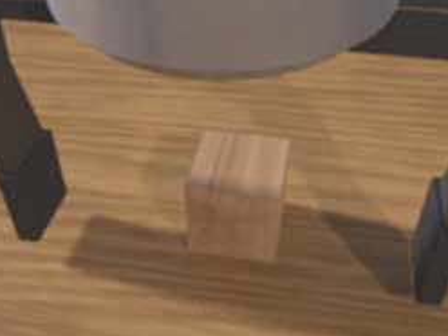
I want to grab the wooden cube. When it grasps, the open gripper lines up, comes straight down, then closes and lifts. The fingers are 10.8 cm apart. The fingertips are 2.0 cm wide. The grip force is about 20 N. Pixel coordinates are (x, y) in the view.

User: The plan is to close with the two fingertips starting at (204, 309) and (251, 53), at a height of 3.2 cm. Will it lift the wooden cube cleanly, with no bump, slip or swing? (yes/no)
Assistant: no
